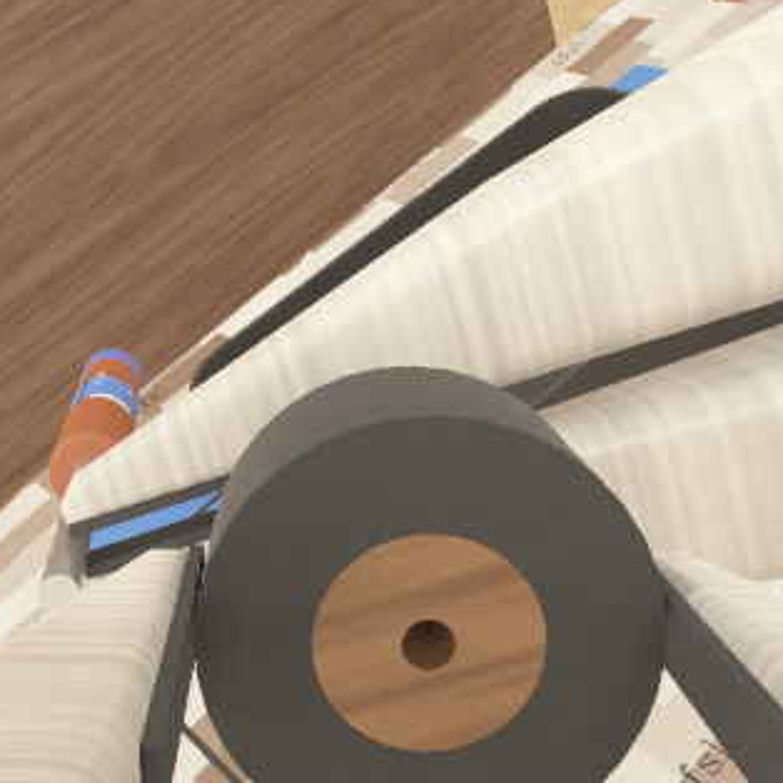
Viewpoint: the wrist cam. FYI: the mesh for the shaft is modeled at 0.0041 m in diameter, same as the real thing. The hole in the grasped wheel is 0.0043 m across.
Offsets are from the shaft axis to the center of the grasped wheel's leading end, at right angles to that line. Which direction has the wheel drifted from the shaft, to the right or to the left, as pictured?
It has drifted to the right.

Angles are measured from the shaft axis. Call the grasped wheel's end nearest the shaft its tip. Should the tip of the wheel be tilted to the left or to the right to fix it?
The tip should be tilted to the left.

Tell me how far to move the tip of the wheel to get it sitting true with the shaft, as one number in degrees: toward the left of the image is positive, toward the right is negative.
6°
